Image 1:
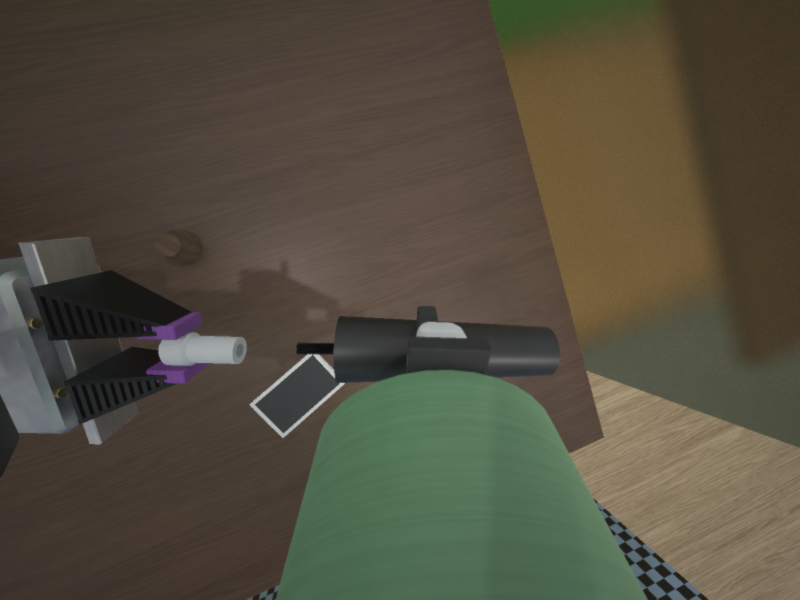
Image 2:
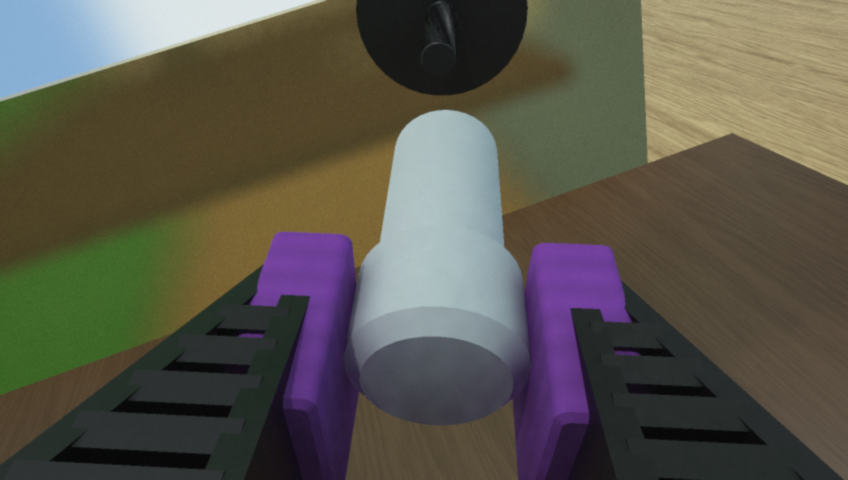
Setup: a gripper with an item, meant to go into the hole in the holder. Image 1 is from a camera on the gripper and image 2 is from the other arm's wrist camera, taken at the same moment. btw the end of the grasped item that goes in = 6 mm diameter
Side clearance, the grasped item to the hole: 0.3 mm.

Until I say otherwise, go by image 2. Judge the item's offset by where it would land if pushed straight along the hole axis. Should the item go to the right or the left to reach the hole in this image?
The right
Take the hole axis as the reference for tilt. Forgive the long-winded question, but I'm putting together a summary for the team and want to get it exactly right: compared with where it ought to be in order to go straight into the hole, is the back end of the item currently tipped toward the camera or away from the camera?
Away
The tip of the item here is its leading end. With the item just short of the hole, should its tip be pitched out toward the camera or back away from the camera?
Back away from the camera
